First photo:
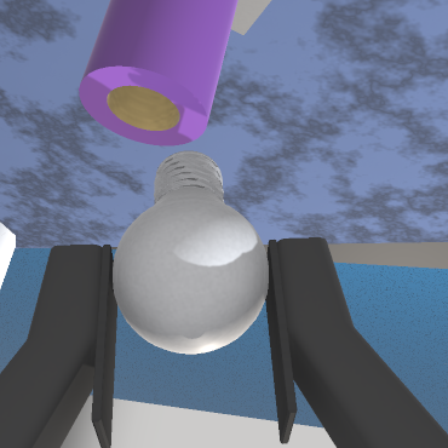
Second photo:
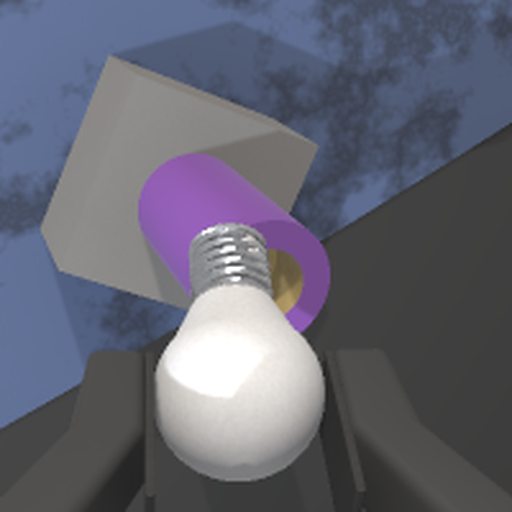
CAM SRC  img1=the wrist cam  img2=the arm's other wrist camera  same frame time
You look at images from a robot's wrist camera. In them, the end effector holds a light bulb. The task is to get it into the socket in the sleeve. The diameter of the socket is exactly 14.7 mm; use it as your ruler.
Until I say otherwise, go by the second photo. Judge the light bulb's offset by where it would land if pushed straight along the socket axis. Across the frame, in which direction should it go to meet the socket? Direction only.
right
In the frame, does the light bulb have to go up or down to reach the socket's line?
It has to go down in the frame.
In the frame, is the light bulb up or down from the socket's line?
It's up from the line in the frame.
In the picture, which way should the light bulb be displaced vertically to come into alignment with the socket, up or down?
Down
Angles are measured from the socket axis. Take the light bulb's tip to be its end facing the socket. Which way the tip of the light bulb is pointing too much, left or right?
It points too much to the right.
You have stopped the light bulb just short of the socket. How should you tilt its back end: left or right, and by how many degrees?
Right, 11.8°
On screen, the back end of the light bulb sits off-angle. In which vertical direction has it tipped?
Down
